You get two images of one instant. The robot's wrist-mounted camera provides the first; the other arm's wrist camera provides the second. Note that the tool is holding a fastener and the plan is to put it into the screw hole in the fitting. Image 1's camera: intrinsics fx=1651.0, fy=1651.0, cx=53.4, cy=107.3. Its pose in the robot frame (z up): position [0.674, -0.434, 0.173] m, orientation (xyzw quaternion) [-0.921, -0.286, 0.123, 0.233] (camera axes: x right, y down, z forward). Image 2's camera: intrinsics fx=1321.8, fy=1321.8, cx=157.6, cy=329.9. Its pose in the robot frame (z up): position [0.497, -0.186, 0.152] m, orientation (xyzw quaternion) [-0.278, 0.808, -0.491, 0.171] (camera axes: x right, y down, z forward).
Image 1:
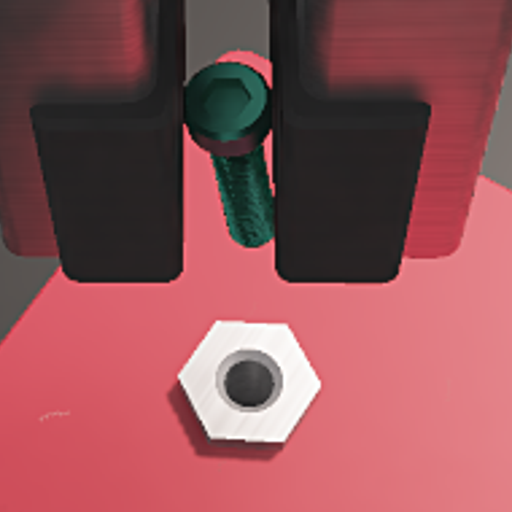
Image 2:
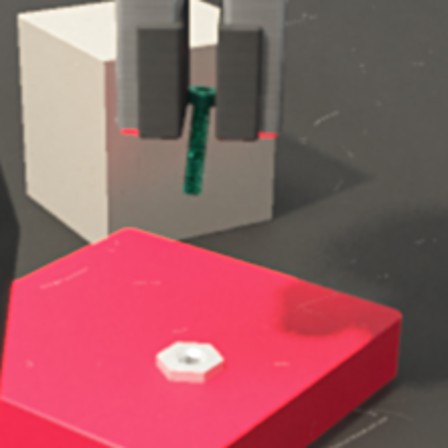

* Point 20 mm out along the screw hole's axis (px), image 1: (250, 299)
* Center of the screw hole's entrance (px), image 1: (249, 380)
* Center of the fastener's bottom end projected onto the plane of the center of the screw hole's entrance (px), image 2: (190, 354)
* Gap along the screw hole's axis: 36.8 mm
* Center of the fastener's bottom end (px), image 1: (252, 226)
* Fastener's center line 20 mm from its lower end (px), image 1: (227, 106)
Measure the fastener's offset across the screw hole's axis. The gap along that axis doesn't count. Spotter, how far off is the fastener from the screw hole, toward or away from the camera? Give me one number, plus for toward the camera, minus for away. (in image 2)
-1.1 mm
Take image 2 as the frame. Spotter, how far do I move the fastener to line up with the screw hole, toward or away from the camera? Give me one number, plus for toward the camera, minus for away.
+1.1 mm
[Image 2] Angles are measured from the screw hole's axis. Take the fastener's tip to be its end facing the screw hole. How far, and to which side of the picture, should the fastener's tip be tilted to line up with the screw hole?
5.5° to the right
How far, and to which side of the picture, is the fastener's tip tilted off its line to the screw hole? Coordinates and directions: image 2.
5.5° to the left
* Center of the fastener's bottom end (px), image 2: (192, 192)
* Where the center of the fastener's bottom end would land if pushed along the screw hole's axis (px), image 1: (249, 390)
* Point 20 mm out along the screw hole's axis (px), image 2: (190, 271)
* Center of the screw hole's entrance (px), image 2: (190, 357)
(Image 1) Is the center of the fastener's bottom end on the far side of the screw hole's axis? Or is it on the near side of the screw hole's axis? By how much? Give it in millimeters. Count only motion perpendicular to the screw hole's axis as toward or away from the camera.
Near side, 1.1 mm
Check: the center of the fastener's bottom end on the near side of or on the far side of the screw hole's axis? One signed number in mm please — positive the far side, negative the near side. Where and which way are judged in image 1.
-1.1
